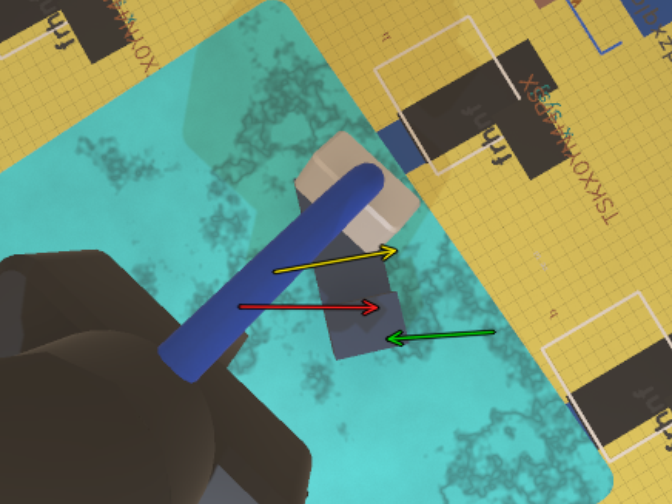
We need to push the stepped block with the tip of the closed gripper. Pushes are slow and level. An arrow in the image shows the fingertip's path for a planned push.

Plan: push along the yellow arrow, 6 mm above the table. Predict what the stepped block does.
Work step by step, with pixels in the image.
The push goes from [274, 272] to [394, 250].
In the image, it goes mostly right.
The center of mass is at [352, 279].
The push's line passes above the center of mass.
Pushing right, above the center of mass, turns it clockwise.
Answer: It slides, and turns clockwise by about 55° (seen from above).
